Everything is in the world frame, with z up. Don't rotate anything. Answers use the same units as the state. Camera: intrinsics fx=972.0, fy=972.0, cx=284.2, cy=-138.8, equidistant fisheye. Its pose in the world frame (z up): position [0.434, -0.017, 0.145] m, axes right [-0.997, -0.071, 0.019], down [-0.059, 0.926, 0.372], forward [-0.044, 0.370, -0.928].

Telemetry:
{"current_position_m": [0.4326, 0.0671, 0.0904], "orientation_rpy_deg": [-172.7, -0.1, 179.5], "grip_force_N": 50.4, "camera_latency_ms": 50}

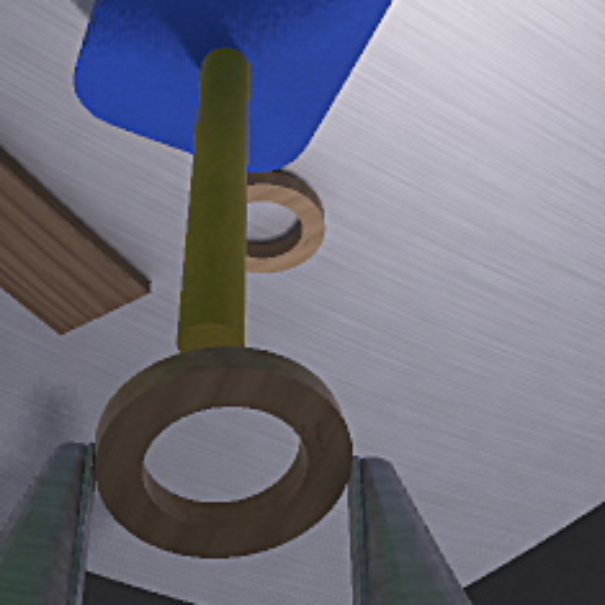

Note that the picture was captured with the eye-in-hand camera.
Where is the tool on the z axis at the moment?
0.0904

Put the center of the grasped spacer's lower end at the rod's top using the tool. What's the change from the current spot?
[0.0015, -0.0004, -0.0131]
